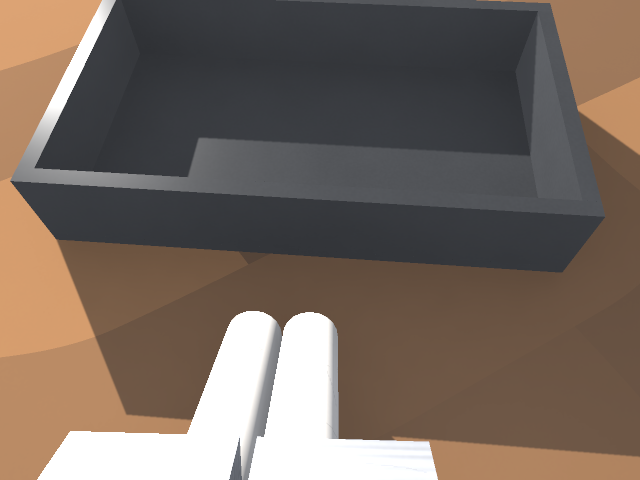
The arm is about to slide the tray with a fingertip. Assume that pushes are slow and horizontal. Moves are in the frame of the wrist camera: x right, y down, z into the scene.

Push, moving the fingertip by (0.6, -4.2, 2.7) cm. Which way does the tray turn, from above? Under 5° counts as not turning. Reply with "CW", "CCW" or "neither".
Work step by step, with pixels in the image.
The push goes from (282, 344) to (313, 165).
In the image, it goes mostly up.
The center of mass is at (315, 126).
The push's line passes through the center of mass.
Pushing up, through the center of mass, slides it with almost no turn.
Answer: neither

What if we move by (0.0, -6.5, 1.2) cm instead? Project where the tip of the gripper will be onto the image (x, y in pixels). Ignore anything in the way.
(286, 57)
